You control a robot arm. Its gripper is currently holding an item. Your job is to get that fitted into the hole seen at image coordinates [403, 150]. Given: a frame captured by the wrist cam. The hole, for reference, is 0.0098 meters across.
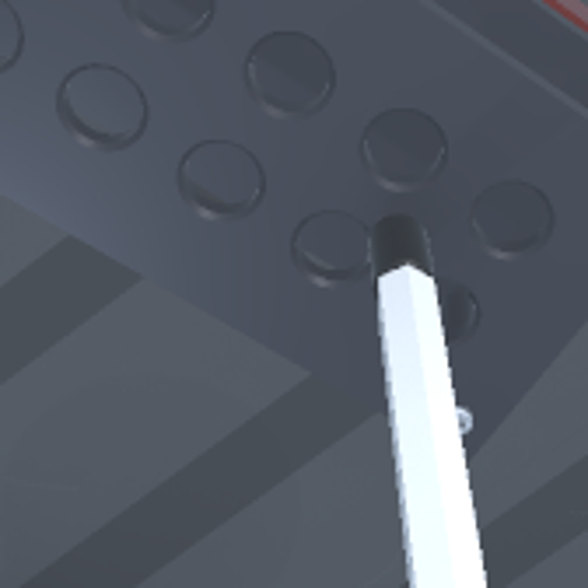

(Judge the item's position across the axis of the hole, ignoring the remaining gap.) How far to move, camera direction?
11.2 mm toward the camera.

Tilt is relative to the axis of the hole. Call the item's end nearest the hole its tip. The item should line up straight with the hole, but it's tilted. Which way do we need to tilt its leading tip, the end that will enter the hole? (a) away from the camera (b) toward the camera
a

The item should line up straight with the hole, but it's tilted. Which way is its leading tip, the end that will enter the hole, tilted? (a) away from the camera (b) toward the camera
b

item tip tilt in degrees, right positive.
-6

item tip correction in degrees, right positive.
6

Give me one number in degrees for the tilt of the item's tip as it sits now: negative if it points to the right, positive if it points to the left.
+6°
